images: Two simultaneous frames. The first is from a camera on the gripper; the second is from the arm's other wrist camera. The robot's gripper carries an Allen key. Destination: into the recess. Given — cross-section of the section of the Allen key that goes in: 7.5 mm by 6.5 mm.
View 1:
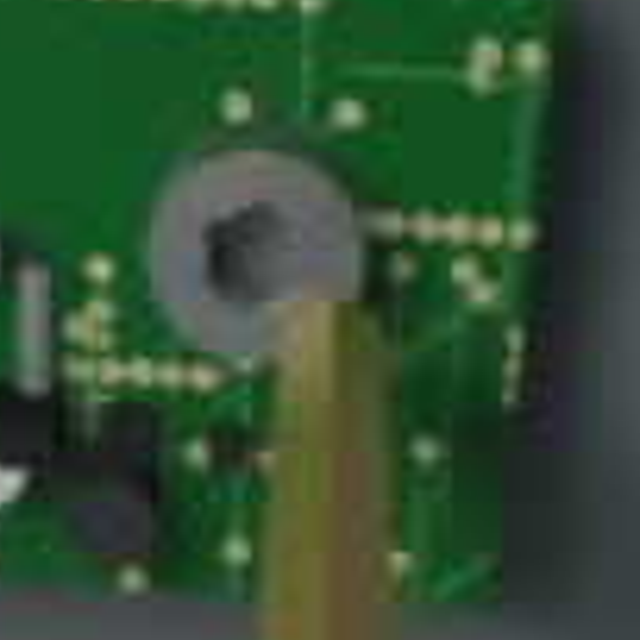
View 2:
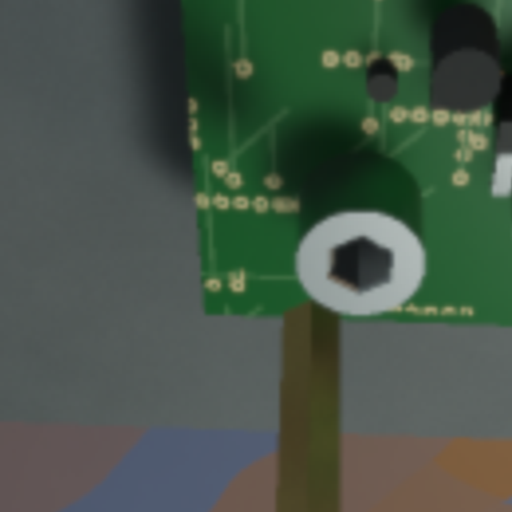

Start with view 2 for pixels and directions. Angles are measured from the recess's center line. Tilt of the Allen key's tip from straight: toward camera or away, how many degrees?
Away, 3°
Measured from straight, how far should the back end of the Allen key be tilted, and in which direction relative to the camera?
3°, away from the camera
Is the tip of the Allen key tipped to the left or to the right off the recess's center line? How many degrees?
0 degrees
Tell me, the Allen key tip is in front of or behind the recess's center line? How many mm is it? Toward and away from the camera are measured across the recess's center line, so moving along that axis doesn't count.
In front, 2.0 mm
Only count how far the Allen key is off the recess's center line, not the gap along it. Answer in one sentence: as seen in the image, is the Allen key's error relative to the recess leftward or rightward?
Its error is leftward.
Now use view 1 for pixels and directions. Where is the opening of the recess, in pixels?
[255, 259]
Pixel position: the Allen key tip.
[332, 343]
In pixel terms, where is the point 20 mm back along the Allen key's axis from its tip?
[329, 475]
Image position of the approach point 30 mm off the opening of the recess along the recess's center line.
[237, 411]
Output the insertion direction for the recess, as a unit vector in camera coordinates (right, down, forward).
[0.02, -0.45, 0.89]
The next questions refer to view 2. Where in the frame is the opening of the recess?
[360, 265]
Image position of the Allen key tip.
[312, 323]
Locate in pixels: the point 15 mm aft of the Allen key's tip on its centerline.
[310, 420]
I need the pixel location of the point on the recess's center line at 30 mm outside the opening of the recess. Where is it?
[359, 464]
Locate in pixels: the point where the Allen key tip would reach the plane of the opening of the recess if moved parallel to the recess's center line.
[314, 250]
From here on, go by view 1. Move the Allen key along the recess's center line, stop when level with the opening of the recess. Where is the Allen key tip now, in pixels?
[332, 290]
